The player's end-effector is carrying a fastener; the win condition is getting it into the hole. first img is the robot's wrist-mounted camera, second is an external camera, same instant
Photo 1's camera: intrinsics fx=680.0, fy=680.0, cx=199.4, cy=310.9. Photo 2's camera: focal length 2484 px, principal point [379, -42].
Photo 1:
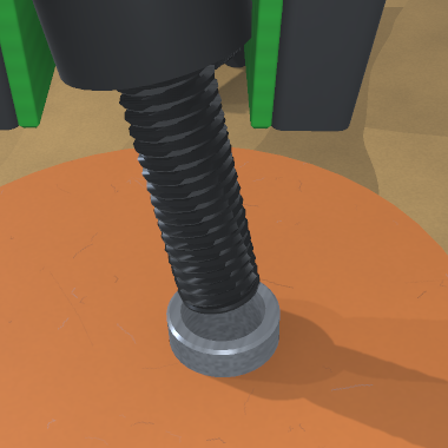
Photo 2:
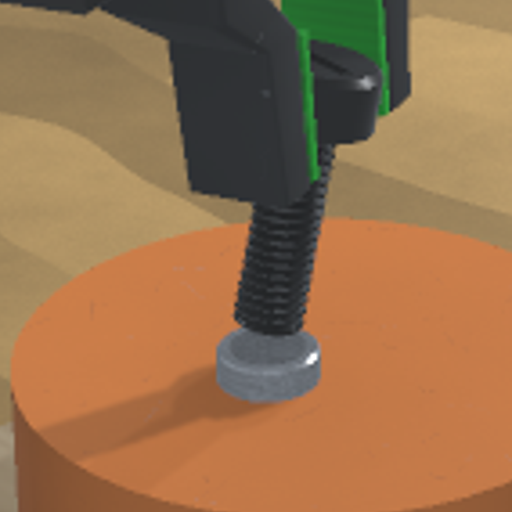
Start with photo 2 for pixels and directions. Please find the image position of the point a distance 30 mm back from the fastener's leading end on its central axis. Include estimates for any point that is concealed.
[304, 115]

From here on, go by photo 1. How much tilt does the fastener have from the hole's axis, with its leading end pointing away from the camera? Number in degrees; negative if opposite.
-7

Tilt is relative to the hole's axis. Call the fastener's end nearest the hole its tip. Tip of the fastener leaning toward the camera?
Yes

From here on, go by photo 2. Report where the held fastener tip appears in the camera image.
[267, 322]

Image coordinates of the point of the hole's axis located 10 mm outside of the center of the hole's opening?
[267, 280]

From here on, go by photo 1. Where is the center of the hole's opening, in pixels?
[222, 309]

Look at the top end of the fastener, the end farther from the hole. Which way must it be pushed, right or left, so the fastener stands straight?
Right

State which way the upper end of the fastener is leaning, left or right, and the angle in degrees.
Left, 9 degrees

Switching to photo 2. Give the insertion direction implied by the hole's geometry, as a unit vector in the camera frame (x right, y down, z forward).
[0.00, 0.94, 0.34]

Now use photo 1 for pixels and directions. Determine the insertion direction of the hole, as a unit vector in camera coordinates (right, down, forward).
[0.06, 0.69, 0.72]

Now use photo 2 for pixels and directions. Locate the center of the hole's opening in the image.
[268, 346]

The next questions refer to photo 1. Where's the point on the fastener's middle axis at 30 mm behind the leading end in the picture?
[155, 40]

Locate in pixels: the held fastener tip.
[220, 289]

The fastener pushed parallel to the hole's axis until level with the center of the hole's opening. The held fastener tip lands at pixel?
[221, 310]

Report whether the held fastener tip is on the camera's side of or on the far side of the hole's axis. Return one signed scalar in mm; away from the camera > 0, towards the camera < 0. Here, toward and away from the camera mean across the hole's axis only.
-0.1

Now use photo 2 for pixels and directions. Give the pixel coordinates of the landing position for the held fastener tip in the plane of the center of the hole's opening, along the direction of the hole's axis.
[268, 345]

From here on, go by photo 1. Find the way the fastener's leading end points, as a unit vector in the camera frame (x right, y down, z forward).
[0.22, 0.75, 0.62]

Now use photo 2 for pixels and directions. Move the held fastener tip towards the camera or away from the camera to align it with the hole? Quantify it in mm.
towards, 0.3 mm
